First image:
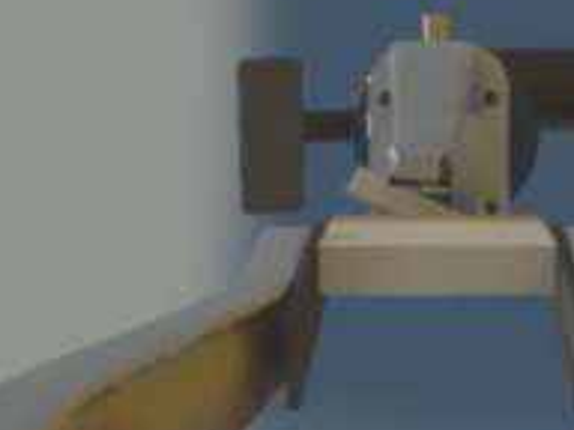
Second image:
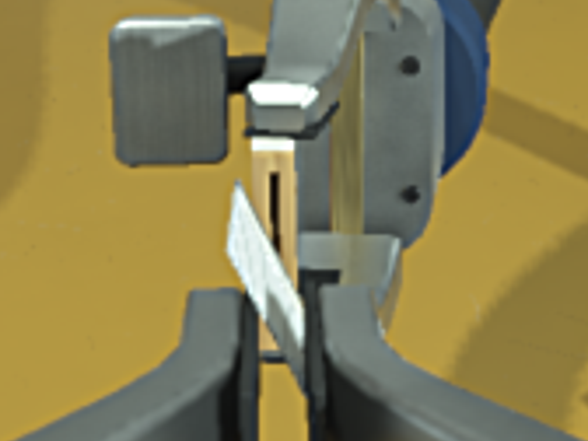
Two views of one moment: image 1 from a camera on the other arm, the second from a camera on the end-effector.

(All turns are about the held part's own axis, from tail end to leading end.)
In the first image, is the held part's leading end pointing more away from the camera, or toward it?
Toward
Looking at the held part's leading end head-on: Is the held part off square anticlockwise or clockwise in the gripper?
Clockwise
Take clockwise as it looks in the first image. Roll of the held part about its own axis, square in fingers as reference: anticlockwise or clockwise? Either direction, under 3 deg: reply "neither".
Clockwise
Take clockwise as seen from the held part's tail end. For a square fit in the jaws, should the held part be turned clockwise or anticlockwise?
Clockwise
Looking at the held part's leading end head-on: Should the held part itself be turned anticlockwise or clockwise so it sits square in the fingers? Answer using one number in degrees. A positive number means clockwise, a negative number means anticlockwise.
-25.2
